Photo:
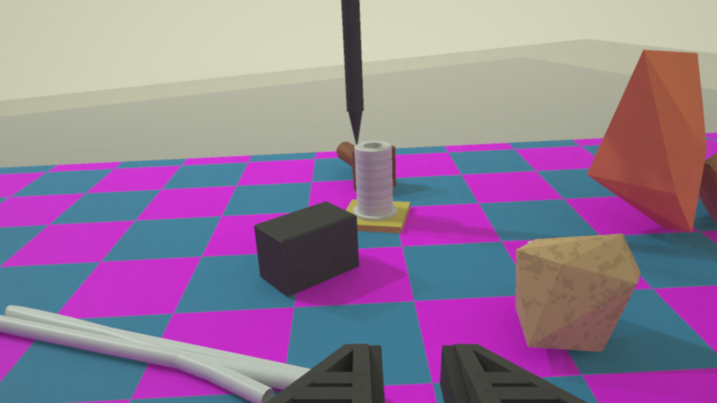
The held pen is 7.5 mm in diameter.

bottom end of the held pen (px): [356, 144]
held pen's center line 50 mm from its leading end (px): [351, 26]
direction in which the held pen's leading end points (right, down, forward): [0.04, 0.92, 0.38]
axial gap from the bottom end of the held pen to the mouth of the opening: 0.9 mm
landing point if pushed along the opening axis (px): [356, 146]
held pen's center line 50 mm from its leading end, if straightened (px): [351, 26]
